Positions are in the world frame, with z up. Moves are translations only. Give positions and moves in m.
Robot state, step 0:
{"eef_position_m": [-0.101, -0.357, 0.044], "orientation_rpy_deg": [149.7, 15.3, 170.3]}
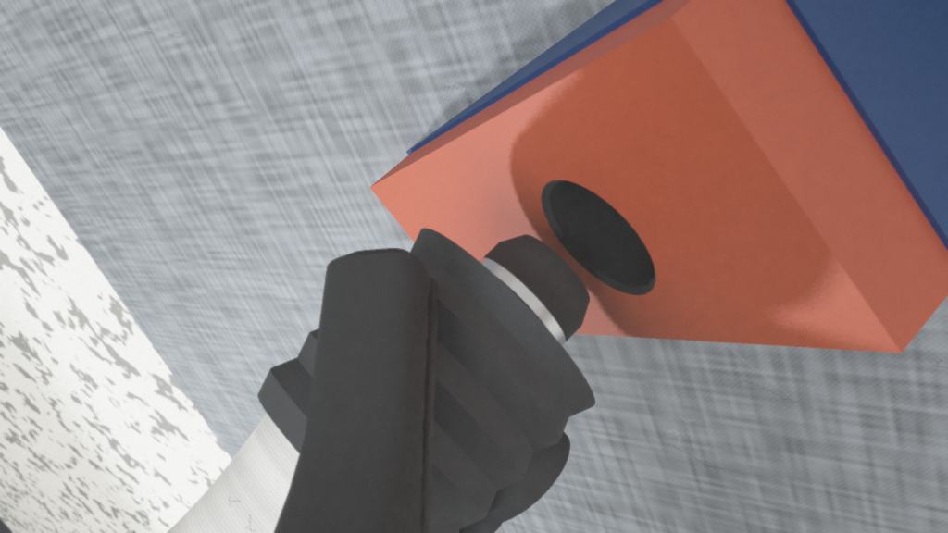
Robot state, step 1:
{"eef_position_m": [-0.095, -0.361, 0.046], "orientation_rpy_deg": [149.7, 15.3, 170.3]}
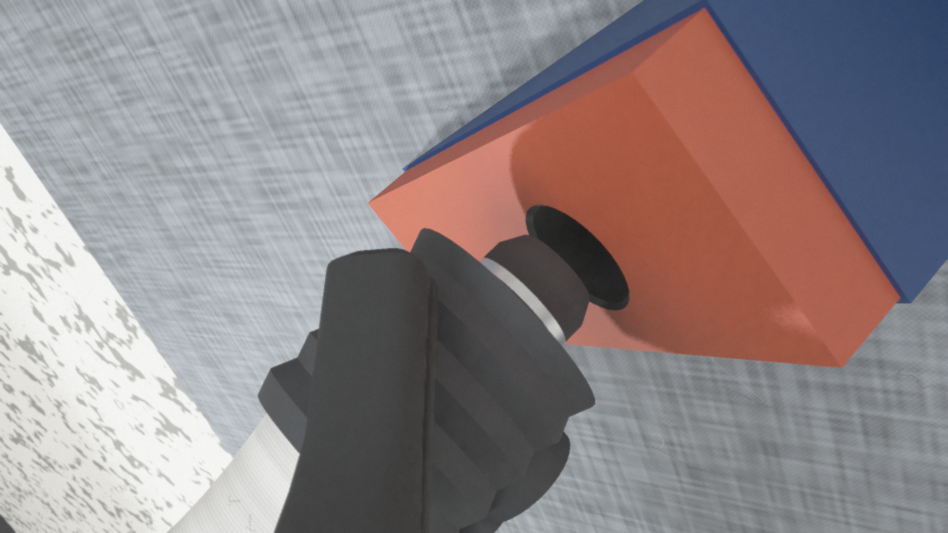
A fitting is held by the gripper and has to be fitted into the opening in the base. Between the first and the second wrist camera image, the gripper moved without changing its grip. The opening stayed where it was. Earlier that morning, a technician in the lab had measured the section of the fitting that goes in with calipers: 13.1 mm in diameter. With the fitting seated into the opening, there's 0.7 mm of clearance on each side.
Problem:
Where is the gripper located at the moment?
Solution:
[-0.095, -0.361, 0.046]
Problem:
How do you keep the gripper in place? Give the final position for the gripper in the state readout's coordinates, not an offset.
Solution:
[-0.095, -0.361, 0.046]
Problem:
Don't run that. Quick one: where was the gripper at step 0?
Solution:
[-0.101, -0.357, 0.044]
